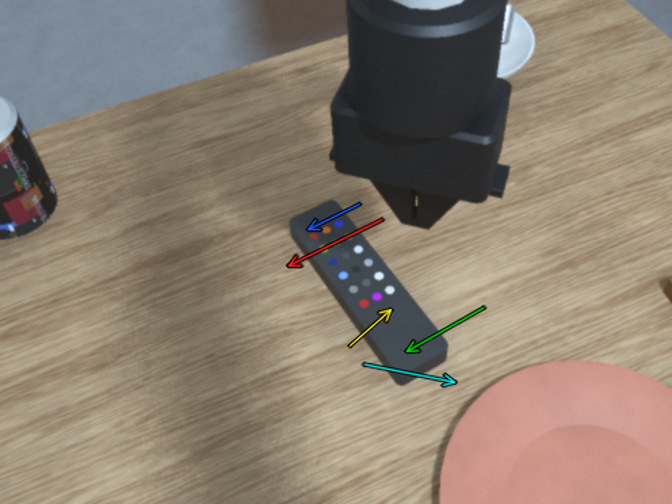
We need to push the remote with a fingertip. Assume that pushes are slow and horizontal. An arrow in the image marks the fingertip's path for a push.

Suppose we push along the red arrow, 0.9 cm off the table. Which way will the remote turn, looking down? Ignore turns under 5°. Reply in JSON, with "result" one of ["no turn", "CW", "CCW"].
{"result": "CCW"}
